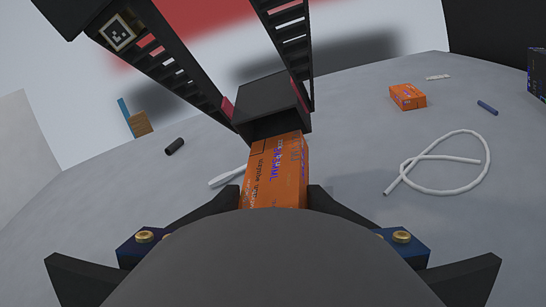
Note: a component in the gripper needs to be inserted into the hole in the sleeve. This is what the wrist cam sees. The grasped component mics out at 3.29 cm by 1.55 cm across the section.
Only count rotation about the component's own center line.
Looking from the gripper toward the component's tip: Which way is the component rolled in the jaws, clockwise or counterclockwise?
Counterclockwise
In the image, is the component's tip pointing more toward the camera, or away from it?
Away
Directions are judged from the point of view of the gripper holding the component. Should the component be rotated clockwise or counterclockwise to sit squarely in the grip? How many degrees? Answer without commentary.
24° clockwise
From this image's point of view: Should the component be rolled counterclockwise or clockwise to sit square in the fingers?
Clockwise
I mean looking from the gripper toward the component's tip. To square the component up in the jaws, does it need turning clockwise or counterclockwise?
Clockwise
